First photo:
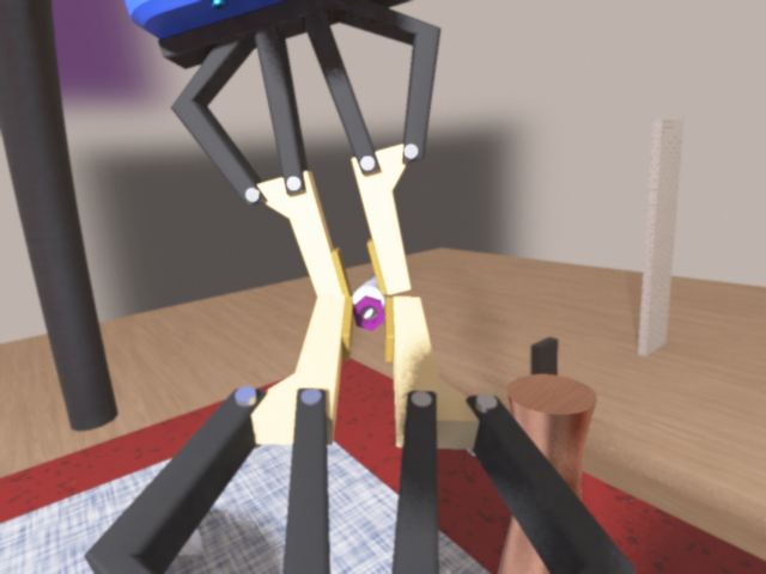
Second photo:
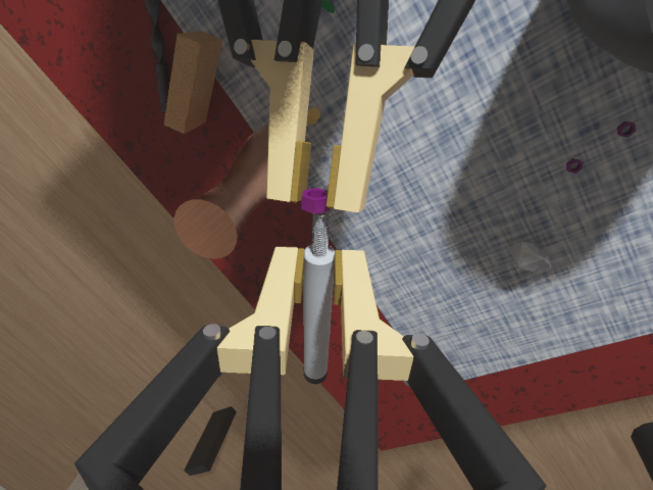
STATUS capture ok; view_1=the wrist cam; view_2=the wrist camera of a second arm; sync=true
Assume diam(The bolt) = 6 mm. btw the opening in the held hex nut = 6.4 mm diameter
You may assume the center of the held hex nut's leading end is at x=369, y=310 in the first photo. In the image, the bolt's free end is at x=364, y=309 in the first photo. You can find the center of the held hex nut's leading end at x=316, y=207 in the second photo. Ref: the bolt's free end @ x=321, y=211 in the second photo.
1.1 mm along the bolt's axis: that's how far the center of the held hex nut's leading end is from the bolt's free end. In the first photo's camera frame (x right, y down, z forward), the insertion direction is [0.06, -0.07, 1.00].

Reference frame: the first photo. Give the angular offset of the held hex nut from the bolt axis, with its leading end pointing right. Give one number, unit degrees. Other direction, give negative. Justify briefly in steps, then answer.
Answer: Leading end at x=369, y=310
10 mm back along its center line: x=368, y=320
If it were straight, that would be at x=366, y=314
The difference has a component of 1.9 px right
At about 3.25 px/mm, that's 1.9 / 3.25 = 0.6 mm
Its rear end leans asin(0.6 / 10) = 3° that way, so its leading end points left
So: -3

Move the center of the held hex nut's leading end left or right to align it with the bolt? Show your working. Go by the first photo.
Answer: Leading end at x=369, y=310, bolt at x=364, y=309
Gap along the axis ≈ 1.1 mm
Pushed straight on, it lands at x=369, y=309
Its miss has a component of 5.2 px right
Scale that way ≈ 3.02 px/mm
Offset = 5.2 / 3.02 = 1.7 mm
So: left

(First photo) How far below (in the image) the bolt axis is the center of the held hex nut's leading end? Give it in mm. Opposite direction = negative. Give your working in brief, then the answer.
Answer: Leading end at x=369, y=310, bolt at x=364, y=309
Gap along the axis ≈ 1.1 mm
Pushed straight on, it lands at x=369, y=309
Its miss has a component of 0.2 px toward the bottom of the picture
Scale that way ≈ 3.0 px/mm
Offset = 0.2 / 3.0 = 0.1 mm
So: +0.1

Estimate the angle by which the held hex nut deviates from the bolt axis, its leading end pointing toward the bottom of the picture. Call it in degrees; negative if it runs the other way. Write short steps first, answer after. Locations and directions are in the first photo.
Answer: Leading end at x=369, y=310
10 mm back along its center line: x=368, y=320
If it were straight, that would be at x=366, y=314
The difference has a component of 5.8 px toward the bottom of the picture
At about 3.23 px/mm, that's 5.8 / 3.23 = 1.8 mm
Its rear end leans asin(1.8 / 10) = 10° that way, so its leading end points toward the top of the picture
So: -10
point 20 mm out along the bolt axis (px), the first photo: x=358, y=318
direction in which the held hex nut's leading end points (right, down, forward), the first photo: [0.00, -0.25, 0.97]
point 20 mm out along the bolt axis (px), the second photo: x=322, y=160
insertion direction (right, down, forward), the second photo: [-0.02, 0.75, 0.66]
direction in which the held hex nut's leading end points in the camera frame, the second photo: [-0.02, 0.86, 0.50]
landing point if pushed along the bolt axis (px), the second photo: x=316, y=210

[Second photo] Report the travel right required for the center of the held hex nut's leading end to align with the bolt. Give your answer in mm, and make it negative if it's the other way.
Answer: +1.6

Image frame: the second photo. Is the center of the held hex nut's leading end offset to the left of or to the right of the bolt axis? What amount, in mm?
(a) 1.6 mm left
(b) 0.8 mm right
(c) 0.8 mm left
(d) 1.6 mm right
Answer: a
